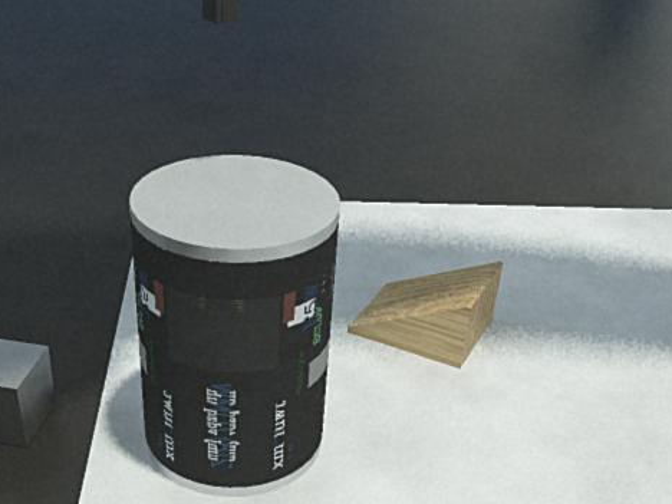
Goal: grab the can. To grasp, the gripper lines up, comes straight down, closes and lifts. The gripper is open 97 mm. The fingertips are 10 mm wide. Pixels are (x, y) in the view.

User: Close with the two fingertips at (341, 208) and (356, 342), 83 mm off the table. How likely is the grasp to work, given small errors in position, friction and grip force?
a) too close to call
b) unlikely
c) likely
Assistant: b
